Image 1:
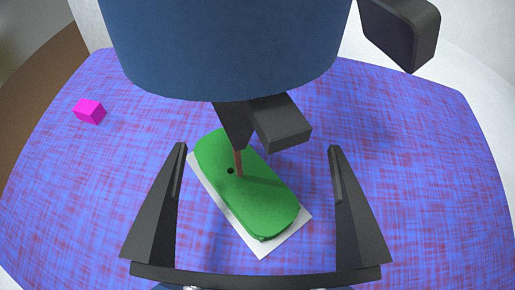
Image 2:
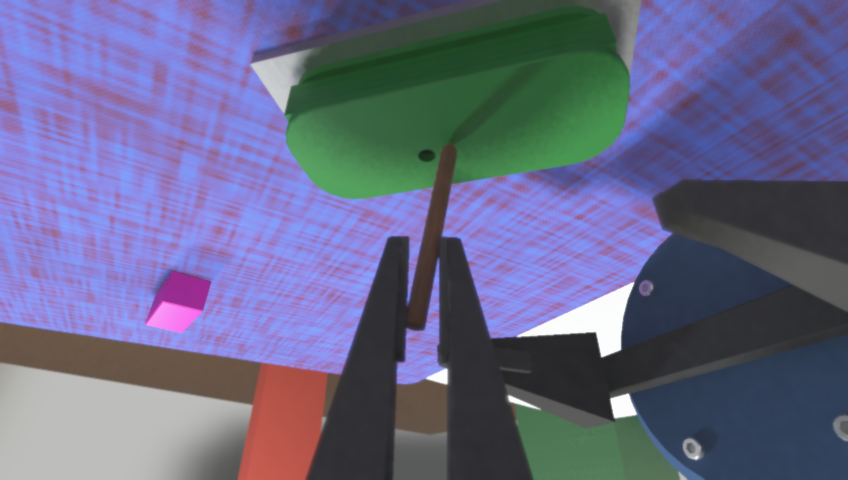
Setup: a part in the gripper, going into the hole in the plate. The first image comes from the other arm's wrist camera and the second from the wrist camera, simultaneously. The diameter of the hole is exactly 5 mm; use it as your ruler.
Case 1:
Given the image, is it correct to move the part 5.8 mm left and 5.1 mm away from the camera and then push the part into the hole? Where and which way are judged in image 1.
Not yet. Tilt the part's tail end 10° toward the camera, pivoting on its leading end. Then make that move, and slide it straight in.
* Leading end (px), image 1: x=240, y=176
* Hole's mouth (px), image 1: x=230, y=170
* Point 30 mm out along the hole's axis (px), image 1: x=226, y=146
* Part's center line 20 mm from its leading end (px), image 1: x=237, y=156
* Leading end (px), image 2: x=450, y=145
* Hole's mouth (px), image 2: x=426, y=155
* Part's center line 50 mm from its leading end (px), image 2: x=417, y=313
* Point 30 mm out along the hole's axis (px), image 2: x=427, y=247
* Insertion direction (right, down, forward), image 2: [0.00, -0.84, 0.54]
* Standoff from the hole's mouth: 0.3 mm
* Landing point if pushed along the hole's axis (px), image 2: x=450, y=144
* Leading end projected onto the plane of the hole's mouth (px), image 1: x=240, y=176
